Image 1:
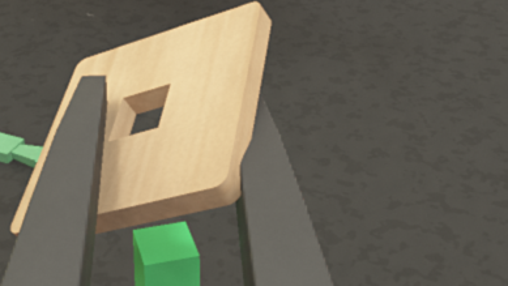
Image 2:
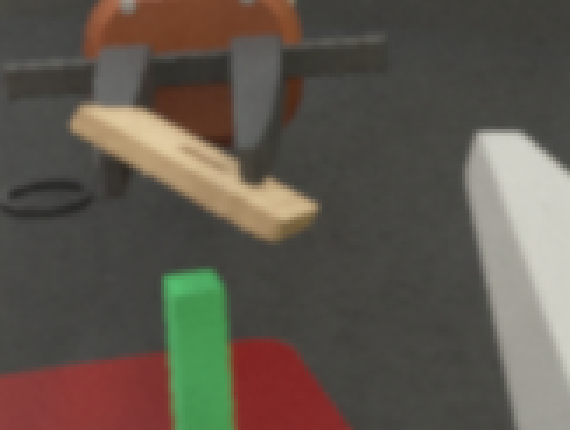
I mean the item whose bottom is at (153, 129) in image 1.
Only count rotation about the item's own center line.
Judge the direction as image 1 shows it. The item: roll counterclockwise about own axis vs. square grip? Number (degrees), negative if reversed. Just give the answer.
-13.9

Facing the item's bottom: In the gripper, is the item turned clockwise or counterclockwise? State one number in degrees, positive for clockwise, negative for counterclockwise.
-13.9

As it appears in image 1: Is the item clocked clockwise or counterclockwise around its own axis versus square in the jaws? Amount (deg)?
Clockwise, 13.9°
